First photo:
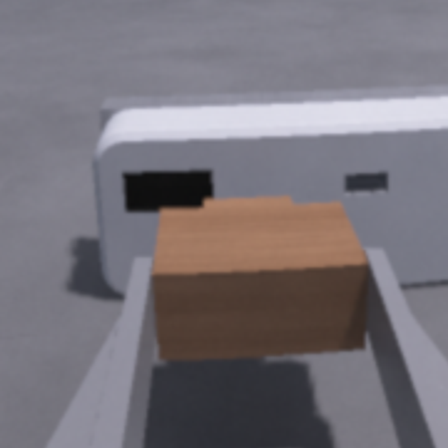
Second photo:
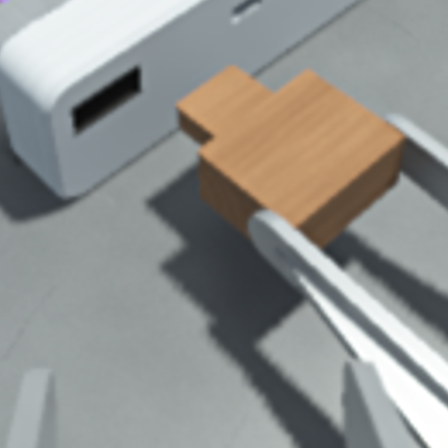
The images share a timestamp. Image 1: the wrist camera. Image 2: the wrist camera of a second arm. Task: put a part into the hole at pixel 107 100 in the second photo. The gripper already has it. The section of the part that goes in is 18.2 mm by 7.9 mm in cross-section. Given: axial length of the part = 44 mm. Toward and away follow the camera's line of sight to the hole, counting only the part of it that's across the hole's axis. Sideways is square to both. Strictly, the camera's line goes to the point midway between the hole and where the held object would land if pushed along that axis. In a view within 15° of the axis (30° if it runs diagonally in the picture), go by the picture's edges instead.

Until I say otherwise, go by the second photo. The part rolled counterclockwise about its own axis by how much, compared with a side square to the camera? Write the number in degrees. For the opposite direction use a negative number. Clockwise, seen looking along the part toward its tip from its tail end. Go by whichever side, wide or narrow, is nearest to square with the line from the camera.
-31.0

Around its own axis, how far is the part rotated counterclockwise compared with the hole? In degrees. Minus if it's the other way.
0.0

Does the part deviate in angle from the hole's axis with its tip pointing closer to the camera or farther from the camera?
Farther

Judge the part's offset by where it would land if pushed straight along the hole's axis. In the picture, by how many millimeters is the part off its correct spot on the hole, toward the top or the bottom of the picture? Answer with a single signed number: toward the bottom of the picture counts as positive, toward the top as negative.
-16 mm

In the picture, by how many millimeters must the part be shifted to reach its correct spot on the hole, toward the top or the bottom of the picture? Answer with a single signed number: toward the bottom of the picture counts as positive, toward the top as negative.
+16 mm

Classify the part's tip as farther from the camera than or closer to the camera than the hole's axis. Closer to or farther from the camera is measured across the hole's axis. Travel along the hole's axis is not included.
Farther
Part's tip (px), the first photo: (247, 214)
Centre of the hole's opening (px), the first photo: (168, 191)
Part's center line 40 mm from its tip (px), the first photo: (260, 303)
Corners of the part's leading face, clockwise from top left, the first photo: (205, 199), (287, 195), (288, 228), (207, 231)
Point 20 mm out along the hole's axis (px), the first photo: (163, 228)
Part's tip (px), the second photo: (204, 95)
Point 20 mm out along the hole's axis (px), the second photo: (163, 149)
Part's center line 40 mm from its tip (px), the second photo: (334, 193)
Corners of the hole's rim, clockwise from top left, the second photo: (70, 108), (139, 62), (142, 91), (74, 137)
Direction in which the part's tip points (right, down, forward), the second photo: [-0.65, -0.51, 0.57]
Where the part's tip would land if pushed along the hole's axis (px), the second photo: (163, 61)
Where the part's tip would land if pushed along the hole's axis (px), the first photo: (244, 188)

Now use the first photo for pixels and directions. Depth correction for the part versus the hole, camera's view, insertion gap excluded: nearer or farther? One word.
farther

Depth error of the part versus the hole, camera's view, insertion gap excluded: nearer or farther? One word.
nearer
